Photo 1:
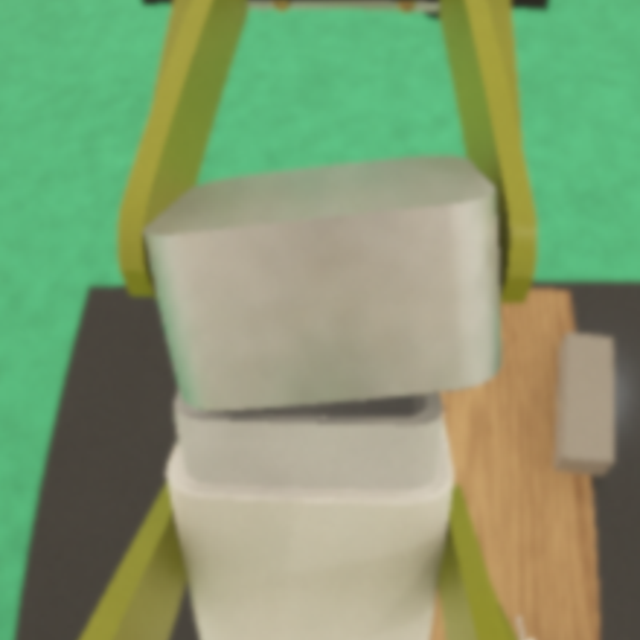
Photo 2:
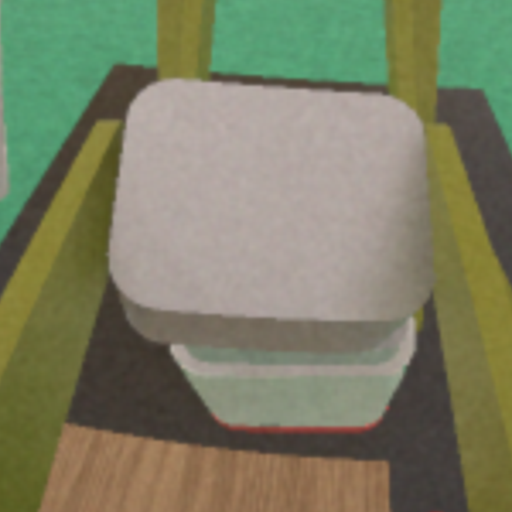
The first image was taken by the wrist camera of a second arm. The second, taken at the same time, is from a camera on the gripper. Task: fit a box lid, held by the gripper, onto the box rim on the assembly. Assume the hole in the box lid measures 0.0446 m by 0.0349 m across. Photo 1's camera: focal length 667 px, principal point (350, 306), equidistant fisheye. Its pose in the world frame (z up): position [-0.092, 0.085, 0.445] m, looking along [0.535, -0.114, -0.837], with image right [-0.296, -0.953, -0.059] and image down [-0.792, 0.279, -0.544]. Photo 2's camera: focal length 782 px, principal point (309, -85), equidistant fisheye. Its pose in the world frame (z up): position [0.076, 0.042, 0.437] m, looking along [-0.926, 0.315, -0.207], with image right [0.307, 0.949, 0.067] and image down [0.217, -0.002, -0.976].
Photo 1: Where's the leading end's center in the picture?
(341, 343)

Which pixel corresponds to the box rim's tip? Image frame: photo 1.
(312, 368)

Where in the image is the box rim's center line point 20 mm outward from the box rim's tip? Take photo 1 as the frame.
(310, 259)

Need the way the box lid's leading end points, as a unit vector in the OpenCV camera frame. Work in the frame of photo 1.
[0.11, 0.92, 0.37]

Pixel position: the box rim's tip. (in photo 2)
(291, 266)

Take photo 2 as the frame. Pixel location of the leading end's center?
(263, 248)

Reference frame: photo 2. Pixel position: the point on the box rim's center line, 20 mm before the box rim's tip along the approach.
(288, 226)

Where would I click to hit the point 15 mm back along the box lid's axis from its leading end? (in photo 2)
(270, 220)

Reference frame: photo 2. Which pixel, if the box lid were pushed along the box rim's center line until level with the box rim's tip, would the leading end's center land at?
(265, 259)

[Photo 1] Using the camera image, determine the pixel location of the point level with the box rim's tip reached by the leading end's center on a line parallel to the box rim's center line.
(340, 373)

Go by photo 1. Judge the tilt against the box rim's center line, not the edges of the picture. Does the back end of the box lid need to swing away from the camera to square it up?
No

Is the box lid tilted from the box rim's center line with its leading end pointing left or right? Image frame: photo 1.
Right

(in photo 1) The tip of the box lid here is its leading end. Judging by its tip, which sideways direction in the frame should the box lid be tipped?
Left

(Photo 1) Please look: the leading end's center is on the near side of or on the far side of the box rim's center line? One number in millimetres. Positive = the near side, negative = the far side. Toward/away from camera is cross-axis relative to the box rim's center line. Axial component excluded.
+1.8

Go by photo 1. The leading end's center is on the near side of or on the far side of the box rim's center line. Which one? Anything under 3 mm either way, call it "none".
none
